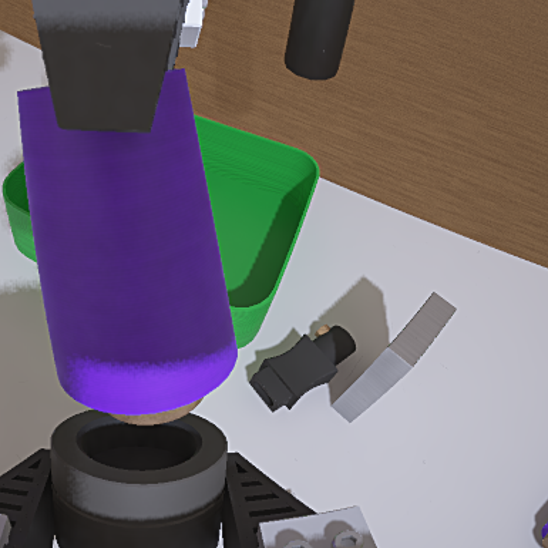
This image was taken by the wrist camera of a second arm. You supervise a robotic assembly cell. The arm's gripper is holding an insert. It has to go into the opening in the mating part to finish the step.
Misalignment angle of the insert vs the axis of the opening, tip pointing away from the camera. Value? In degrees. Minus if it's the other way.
14

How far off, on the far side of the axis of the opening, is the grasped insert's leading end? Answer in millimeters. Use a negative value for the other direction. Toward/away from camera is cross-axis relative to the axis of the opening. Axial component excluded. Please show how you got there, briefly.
Tip at [153, 391], opening at [139, 439]
Gap along the axis ≈ 10.6 mm
Pushed straight in, it lands at [151, 435]
Its miss has a component of 4.5 px farther from the camera
Scale that way ≈ 2.28 px/mm
Offset = 4.5 / 2.28 = 2.0 mm
Final answer: 2.0
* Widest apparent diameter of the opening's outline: 115 px
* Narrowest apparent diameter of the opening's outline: 53 px
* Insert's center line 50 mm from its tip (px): [111, 151]
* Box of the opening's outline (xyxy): [81, 415, 196, 467]
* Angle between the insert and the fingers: 17°
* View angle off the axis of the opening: 60°
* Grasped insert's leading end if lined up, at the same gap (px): [140, 395]
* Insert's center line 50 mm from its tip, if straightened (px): [159, 145]
